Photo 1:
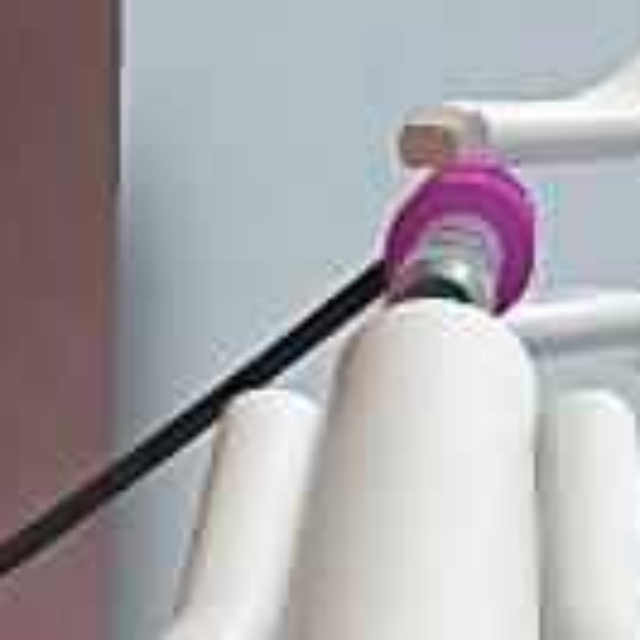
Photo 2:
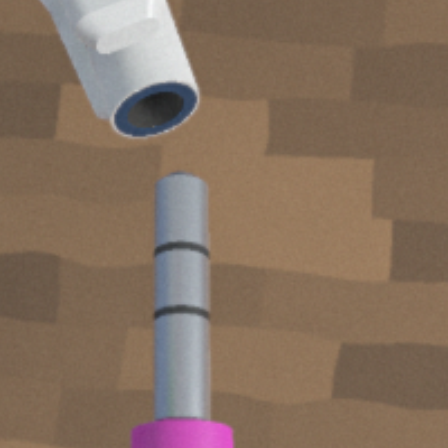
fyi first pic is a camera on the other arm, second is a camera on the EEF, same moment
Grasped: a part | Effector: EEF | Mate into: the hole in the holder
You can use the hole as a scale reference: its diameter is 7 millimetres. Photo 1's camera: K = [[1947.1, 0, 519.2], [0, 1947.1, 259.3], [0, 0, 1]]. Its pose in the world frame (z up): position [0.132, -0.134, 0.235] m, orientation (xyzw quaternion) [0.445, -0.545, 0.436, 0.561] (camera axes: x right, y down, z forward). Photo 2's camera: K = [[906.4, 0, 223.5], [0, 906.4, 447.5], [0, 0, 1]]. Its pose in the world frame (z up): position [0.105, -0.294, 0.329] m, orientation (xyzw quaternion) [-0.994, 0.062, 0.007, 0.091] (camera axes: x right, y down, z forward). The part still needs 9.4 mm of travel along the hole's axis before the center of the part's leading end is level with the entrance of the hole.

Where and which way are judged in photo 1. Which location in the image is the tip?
(435, 312)
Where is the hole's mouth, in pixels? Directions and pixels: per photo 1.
(434, 391)
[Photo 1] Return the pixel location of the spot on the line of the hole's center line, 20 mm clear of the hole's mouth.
(447, 241)
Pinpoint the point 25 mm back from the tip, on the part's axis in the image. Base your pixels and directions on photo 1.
(456, 262)
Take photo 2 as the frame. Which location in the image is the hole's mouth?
(155, 110)
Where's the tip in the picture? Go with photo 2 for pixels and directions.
(181, 181)
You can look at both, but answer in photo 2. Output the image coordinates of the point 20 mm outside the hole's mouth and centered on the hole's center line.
(208, 261)
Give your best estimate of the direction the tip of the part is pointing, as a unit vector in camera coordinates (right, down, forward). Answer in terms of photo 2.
[-0.01, -0.98, 0.20]
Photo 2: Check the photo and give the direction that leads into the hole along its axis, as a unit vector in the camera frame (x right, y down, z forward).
[-0.32, -0.93, 0.18]
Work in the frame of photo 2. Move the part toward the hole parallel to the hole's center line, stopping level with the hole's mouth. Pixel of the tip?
(156, 111)
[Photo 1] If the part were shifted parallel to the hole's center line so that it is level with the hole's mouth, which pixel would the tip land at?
(429, 389)
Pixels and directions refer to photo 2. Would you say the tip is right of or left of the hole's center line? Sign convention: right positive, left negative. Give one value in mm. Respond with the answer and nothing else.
+0.1
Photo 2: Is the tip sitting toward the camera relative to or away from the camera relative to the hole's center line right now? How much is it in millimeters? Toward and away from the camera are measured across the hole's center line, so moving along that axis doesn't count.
0.3 mm away
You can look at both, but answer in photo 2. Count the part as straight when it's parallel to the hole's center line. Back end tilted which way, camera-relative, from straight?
Toward the camera.
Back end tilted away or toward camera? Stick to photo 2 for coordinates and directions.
toward
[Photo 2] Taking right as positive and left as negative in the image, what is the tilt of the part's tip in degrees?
18°
